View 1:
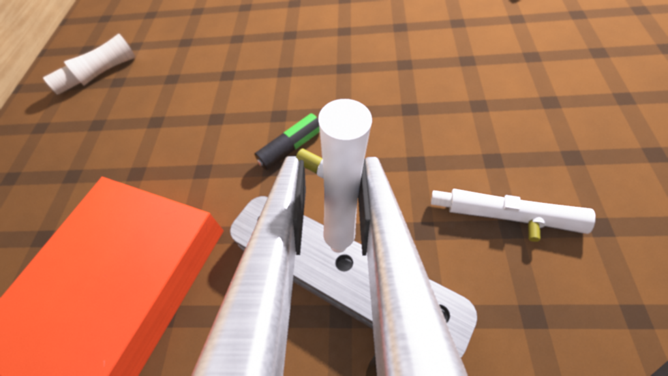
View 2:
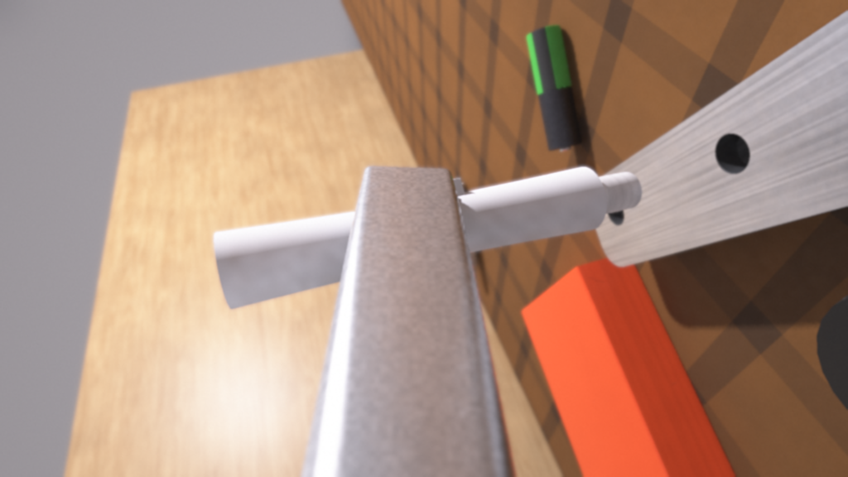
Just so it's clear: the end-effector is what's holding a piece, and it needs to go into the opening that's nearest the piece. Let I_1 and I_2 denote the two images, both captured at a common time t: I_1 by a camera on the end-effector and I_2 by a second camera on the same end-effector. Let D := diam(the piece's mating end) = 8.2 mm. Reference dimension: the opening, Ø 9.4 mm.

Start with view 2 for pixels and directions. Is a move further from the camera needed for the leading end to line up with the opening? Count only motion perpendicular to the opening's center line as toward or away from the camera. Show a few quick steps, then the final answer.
View 2: leading end at (629, 190), opening at (731, 153)
View 1: leading end at (338, 244), opening at (344, 262)
Let g be the gap along the axis, d the offset away from view 2's camera, and s the offset downward in view 2
s ≈ 2.1 mm
In view 2 it looks 20.0 mm out along the axis: 0.72 g + 0.7 d - 0.01 s = 20.0
In view 1 it looks -0.9 mm across the axis (right is positive): -0.63 d - 0.77 s = -0.9
Solving: g = 28.9 mm, d = -1.1 mm
So: Yes

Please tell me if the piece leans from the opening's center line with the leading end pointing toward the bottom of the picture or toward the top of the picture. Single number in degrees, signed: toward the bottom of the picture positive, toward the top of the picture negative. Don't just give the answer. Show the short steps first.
Leading end at (629, 190)
50 mm back along its center line: (417, 232)
If it were straight, that would be at (415, 246)
The difference has a component of 12.7 px toward the top of the picture
At about 4.99 px/mm, that's 12.7 / 4.99 = 2.5 mm
Its rear end leans asin(2.5 / 50) = 3° that way, so its leading end points toward the bottom of the picture
So: 3

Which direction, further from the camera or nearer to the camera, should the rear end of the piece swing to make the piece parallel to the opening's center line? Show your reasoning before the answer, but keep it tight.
If it were straight, the piece would be seen about 56° from end-on
It's seen about 51° from end-on
Its rear end leans 56 - 51 = 5° nearer to the camera, so its leading end points further from the camera
So: Further

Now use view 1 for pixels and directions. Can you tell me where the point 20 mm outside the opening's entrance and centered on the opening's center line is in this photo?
(341, 247)

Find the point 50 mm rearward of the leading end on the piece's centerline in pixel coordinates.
(341, 188)

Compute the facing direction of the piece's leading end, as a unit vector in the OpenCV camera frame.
[-0.01, 0.52, 0.86]

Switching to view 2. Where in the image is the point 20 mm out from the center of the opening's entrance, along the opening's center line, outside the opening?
(658, 172)

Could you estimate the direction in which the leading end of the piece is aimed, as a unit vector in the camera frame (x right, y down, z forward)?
[0.95, -0.19, 0.26]

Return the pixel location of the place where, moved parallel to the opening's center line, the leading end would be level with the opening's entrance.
(737, 161)

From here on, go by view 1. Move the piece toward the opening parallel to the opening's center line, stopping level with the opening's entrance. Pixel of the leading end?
(343, 267)
